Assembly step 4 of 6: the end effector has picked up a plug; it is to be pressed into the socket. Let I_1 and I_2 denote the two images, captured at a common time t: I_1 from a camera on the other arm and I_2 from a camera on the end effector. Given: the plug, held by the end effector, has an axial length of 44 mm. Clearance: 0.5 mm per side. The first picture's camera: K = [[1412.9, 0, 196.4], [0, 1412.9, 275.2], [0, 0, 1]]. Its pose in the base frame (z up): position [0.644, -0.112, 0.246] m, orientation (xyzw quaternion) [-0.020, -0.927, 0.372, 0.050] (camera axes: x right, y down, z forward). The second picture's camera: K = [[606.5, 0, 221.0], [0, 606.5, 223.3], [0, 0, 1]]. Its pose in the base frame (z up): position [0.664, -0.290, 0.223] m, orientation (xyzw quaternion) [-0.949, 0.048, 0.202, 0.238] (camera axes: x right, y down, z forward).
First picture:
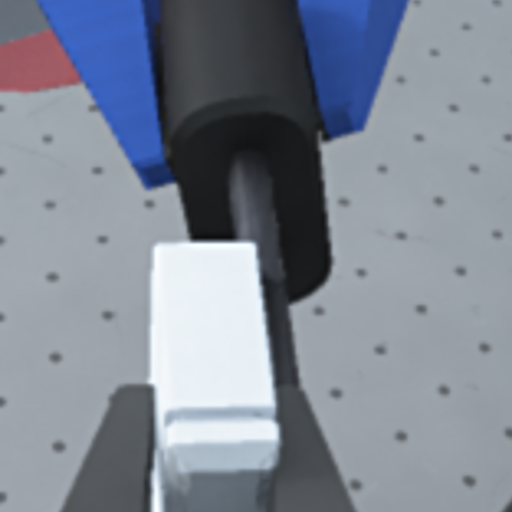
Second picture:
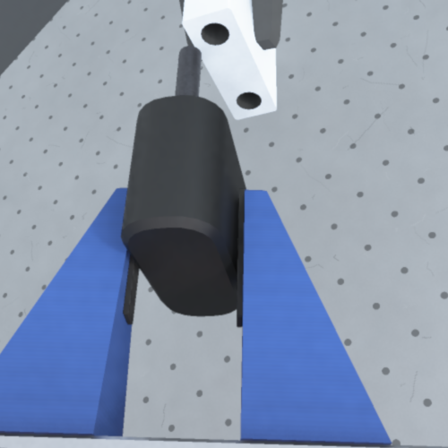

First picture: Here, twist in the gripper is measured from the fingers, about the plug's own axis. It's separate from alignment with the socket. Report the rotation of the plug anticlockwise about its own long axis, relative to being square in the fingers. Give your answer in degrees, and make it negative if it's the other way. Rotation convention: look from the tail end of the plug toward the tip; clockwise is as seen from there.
10
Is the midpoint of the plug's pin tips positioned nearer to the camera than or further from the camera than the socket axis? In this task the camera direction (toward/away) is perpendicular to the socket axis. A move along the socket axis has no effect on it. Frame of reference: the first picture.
further
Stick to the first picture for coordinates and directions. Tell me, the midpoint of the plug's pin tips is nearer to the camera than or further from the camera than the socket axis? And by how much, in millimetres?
further, 3.3 mm
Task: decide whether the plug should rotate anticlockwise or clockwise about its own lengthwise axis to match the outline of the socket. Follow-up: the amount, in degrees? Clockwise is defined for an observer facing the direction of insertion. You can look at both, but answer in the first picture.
anticlockwise, 11°
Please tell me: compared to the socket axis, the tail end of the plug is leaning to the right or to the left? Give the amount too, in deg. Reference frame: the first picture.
0°
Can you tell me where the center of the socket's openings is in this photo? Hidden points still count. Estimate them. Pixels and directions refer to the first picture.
[198, 335]
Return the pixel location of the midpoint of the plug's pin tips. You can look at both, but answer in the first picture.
[272, 345]
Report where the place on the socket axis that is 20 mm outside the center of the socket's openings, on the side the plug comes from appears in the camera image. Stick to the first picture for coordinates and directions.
[185, 193]
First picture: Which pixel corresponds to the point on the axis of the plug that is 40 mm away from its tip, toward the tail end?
[239, 83]
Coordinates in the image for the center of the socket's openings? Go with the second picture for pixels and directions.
[233, 69]
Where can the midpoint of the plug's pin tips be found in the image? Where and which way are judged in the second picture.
[201, 87]
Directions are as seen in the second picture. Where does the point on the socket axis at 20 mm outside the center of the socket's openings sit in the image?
[230, 149]
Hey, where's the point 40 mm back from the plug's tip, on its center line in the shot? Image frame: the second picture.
[189, 258]
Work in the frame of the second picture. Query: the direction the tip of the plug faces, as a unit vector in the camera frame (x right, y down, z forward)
[0.03, -0.85, 0.52]
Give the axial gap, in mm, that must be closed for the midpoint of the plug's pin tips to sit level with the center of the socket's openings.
0.2 mm
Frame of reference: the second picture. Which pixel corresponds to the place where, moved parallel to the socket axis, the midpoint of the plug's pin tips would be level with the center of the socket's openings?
[201, 86]
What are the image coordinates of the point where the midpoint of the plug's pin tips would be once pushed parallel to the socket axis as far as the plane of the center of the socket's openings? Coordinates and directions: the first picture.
[273, 346]
